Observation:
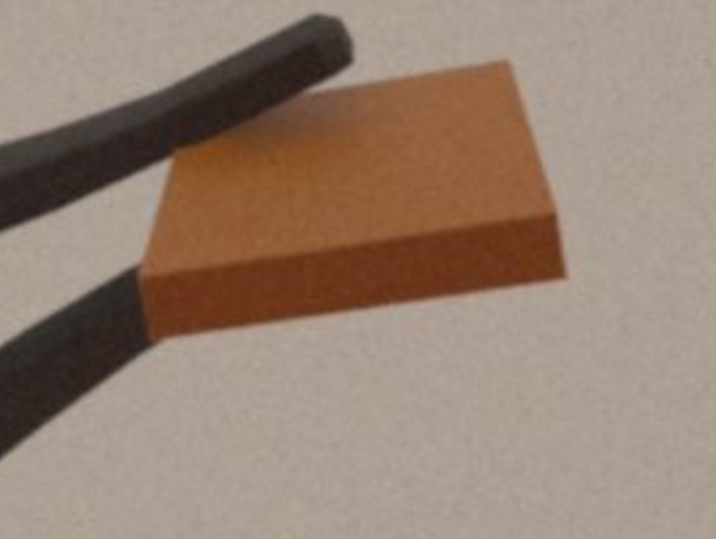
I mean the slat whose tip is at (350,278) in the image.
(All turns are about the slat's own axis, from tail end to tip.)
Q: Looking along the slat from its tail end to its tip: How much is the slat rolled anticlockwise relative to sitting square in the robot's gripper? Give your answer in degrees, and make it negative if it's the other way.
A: +17.4
